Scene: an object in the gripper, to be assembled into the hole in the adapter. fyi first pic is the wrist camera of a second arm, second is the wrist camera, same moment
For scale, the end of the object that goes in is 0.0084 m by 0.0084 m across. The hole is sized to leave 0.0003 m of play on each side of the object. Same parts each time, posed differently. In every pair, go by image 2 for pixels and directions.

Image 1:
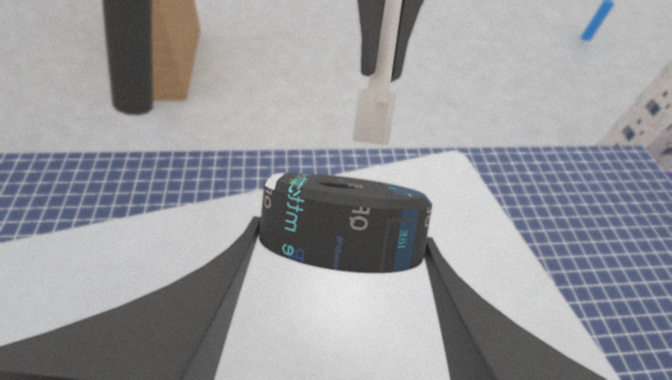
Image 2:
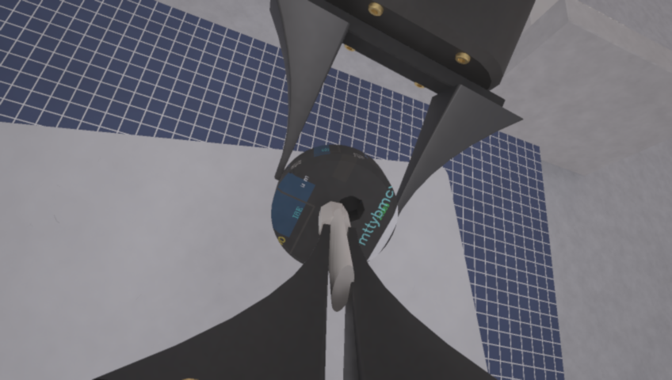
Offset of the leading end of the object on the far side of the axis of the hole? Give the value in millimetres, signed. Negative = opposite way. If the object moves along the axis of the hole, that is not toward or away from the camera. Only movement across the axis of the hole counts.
-4.0

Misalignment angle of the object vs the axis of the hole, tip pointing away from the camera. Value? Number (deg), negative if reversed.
0.0

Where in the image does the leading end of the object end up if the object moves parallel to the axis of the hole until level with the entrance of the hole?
(331, 201)

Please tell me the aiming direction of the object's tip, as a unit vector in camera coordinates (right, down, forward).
[-0.04, -0.33, 0.94]

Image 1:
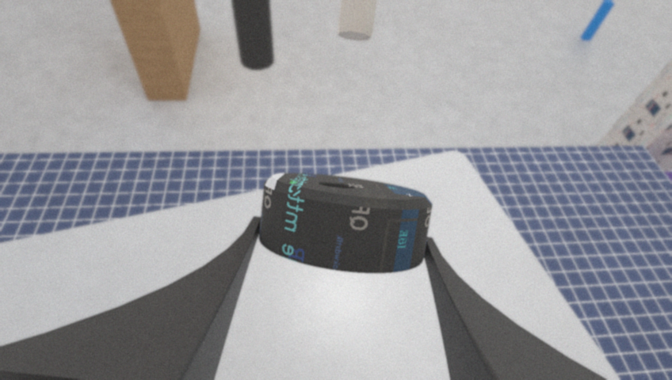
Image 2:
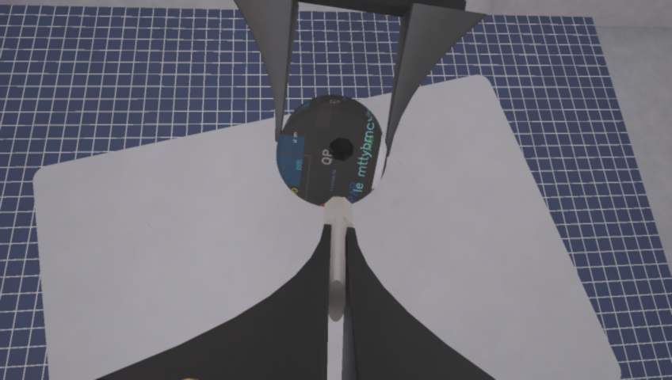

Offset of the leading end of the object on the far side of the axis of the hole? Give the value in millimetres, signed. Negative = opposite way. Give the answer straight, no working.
5.7

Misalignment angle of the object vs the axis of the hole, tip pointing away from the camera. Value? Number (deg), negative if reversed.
-0.1

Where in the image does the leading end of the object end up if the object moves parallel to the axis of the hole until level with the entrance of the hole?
(339, 163)

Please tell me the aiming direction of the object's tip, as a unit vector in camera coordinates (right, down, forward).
[0.03, -0.45, 0.89]
